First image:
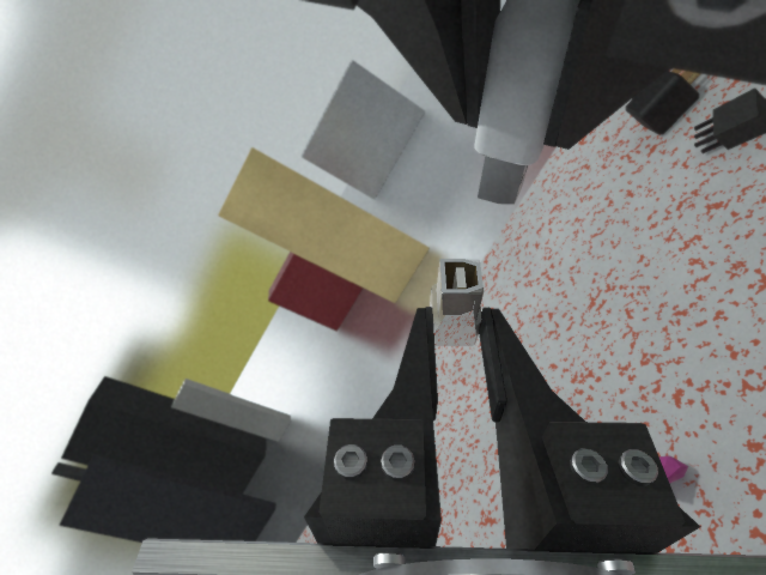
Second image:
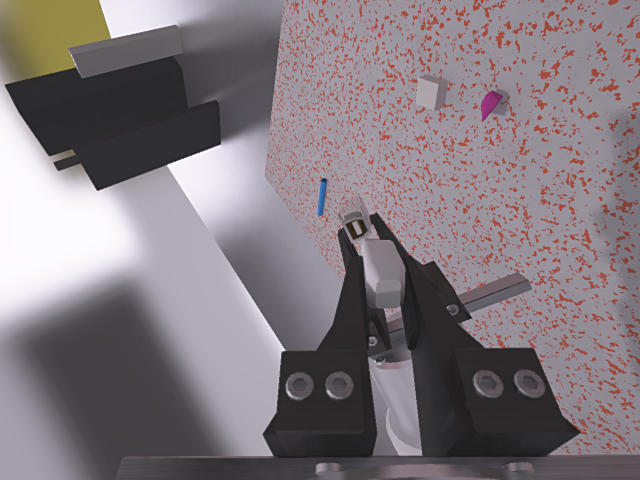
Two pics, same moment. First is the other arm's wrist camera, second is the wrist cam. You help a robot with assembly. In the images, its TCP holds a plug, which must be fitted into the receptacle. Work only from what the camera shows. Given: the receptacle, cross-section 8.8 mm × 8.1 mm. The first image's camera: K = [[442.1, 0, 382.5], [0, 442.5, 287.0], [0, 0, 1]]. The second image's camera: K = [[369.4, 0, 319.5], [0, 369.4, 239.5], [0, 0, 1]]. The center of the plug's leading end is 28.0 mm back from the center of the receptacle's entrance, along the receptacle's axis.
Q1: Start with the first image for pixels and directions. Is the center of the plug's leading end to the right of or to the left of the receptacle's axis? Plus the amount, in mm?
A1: right, 4.7 mm
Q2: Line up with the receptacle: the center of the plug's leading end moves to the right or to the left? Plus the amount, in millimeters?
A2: left, 4.7 mm
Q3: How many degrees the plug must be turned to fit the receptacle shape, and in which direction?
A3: 24° counterclockwise
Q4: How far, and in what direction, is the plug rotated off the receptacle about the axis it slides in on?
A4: 24 degrees clockwise
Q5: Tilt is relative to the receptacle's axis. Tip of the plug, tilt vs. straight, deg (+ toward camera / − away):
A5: 3°
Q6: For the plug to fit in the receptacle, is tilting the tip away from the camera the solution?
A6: Yes
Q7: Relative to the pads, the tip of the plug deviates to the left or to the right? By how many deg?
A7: 0 deg
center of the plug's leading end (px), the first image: (500, 192)
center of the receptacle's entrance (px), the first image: (461, 275)
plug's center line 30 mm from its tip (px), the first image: (538, 34)
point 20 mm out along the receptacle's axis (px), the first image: (471, 220)
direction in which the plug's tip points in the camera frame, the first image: [0.02, 0.63, 0.78]
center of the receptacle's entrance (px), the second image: (357, 228)
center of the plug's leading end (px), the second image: (373, 248)
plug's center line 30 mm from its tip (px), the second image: (384, 281)
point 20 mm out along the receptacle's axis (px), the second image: (360, 245)
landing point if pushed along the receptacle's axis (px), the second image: (366, 224)
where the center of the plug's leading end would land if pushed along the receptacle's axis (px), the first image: (480, 275)
